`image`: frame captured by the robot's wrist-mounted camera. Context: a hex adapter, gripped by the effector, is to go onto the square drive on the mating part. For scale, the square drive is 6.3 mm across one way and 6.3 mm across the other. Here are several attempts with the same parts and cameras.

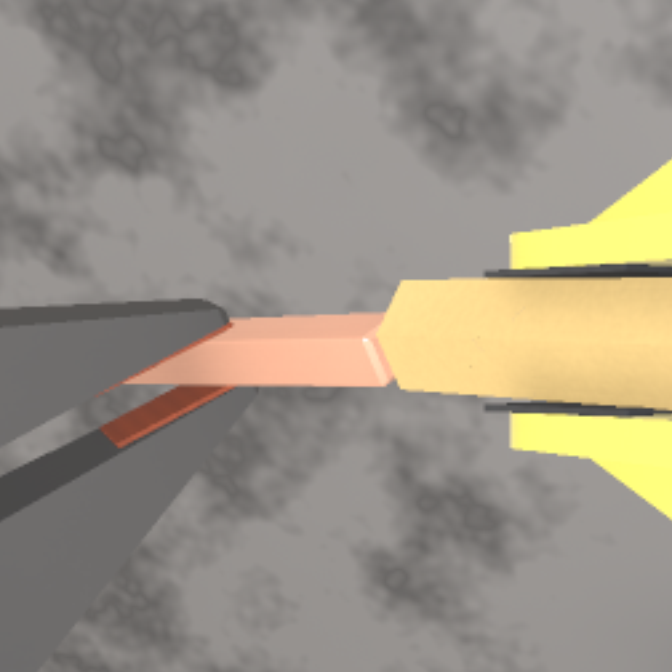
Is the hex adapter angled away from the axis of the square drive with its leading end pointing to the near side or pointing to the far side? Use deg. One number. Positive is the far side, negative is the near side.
4
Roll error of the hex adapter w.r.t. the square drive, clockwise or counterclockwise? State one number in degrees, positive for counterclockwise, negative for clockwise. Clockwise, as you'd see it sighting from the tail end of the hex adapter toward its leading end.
2
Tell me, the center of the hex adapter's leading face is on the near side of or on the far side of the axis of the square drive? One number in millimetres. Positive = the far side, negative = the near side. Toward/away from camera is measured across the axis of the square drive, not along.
-1
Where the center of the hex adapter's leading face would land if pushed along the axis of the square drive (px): (388,335)

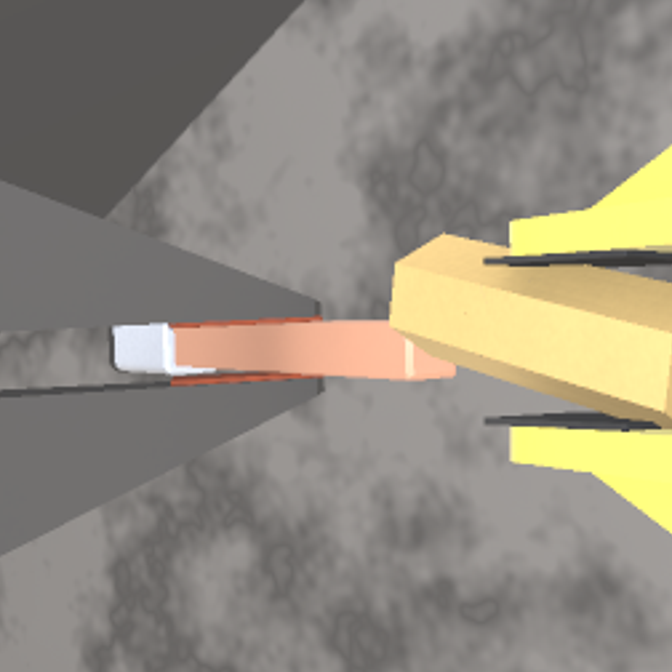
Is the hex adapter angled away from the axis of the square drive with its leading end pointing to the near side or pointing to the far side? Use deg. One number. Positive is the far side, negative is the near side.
-6
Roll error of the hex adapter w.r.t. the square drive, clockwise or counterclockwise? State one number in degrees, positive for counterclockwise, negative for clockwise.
-3
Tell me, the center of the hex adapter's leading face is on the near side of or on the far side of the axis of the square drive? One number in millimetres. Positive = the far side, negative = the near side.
-1
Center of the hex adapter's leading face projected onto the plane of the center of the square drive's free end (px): (429,294)

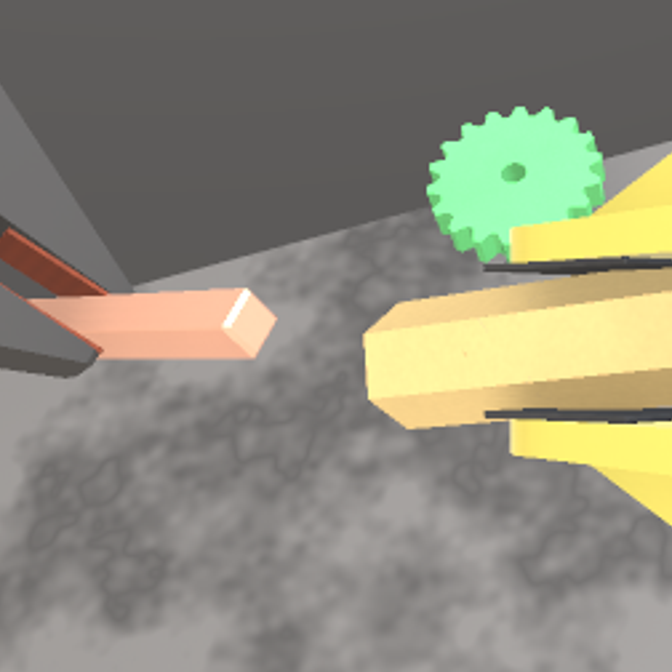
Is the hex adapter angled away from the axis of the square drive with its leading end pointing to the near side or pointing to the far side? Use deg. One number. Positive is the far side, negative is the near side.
-3
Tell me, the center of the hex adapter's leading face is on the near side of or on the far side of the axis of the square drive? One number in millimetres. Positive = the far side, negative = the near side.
-5
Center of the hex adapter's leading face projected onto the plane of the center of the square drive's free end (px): (223,366)

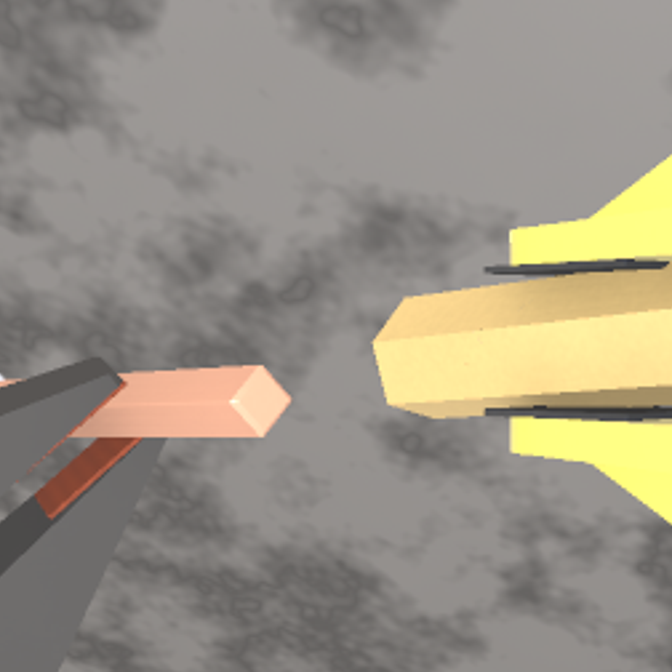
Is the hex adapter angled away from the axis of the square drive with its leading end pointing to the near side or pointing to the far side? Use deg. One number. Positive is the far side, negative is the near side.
-2
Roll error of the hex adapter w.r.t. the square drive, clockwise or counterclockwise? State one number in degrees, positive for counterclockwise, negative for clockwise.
-30
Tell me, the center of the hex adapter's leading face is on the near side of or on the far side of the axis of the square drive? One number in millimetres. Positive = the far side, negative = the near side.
2
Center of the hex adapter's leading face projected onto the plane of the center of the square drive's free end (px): (276,366)

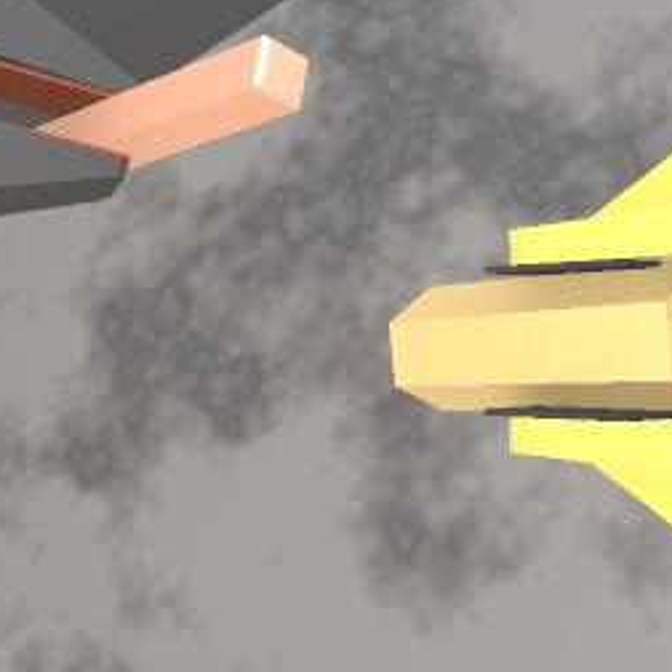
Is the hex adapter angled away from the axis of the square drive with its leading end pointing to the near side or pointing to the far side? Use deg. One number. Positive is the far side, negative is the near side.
10
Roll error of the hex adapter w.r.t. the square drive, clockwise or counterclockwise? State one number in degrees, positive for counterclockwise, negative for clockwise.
22
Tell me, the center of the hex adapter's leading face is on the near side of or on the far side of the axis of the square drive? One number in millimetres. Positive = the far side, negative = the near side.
6
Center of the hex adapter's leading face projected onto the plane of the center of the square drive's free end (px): (408,353)

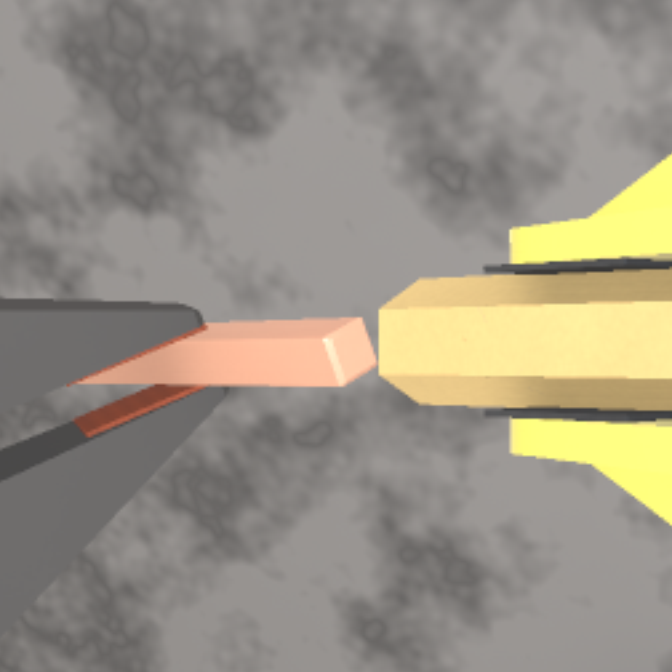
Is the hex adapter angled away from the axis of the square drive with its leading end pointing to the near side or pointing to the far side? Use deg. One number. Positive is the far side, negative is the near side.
0
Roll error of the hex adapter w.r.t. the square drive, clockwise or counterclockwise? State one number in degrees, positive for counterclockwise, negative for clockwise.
-24
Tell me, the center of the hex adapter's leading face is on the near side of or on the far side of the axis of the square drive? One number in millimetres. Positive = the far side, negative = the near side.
-3
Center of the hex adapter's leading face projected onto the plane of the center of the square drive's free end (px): (331,343)

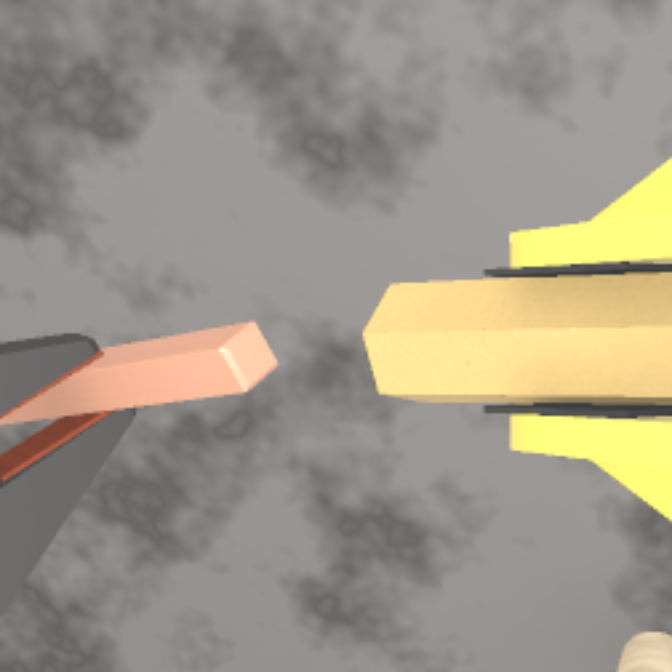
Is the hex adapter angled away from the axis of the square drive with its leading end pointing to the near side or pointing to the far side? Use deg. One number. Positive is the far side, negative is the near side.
-2
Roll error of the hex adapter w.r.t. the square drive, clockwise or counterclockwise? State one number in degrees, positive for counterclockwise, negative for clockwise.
-11
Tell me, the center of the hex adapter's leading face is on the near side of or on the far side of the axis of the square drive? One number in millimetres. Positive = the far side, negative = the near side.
0
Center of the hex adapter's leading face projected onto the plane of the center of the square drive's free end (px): (252,366)

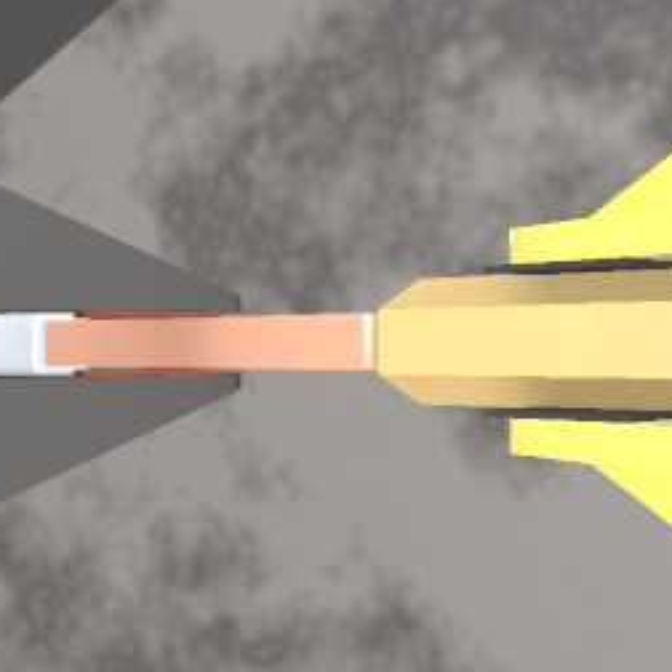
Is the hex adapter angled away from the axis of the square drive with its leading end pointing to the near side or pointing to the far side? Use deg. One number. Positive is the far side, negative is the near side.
0
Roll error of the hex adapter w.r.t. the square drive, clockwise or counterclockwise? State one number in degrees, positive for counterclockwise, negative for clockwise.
0
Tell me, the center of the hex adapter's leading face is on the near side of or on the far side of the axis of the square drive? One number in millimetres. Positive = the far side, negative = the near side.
0
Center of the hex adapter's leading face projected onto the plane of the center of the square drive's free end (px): (390,341)
